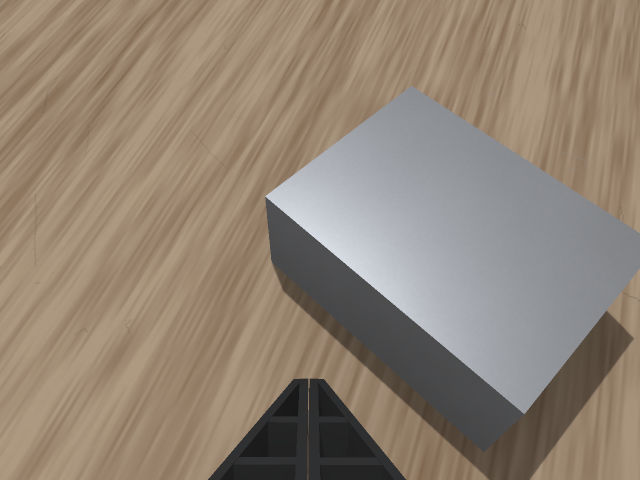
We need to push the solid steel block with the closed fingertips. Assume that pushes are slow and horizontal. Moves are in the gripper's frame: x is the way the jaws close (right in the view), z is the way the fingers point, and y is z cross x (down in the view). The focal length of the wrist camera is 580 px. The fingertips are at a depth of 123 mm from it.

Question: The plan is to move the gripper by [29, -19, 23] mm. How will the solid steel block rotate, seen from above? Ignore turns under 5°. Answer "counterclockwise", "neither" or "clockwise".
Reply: neither
